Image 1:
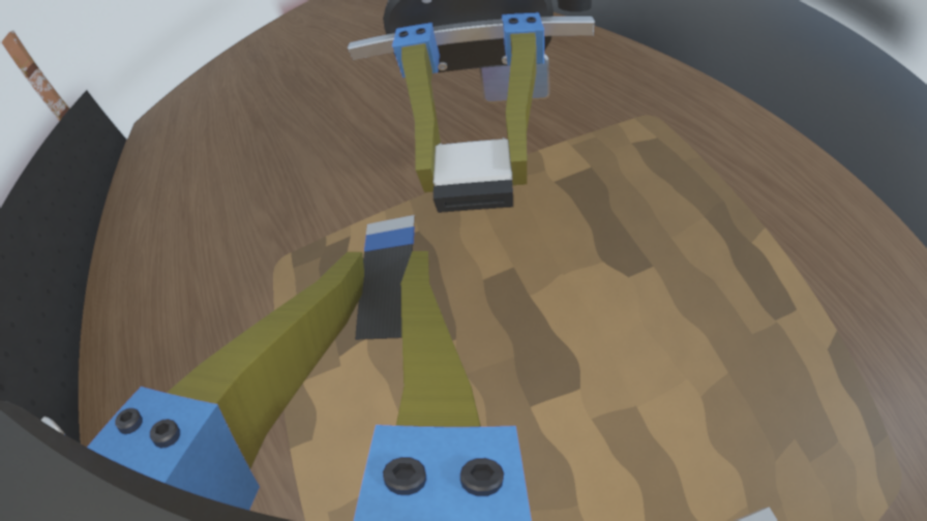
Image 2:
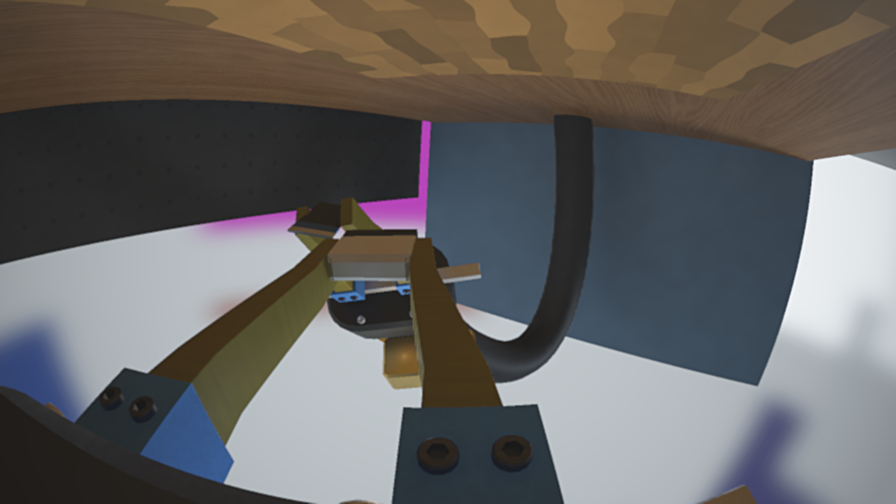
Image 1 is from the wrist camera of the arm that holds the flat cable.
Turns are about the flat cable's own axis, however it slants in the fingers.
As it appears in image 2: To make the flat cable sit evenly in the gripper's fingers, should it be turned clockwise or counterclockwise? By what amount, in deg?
Counterclockwise, 19.4°
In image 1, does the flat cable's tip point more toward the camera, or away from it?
Away
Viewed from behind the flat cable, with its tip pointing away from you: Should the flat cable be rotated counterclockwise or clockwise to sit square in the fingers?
Clockwise
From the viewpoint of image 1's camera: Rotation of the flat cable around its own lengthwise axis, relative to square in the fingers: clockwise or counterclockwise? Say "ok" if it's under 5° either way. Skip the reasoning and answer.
Counterclockwise
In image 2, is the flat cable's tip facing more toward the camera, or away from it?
Toward
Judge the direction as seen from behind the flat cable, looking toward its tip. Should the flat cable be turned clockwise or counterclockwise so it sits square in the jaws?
Clockwise
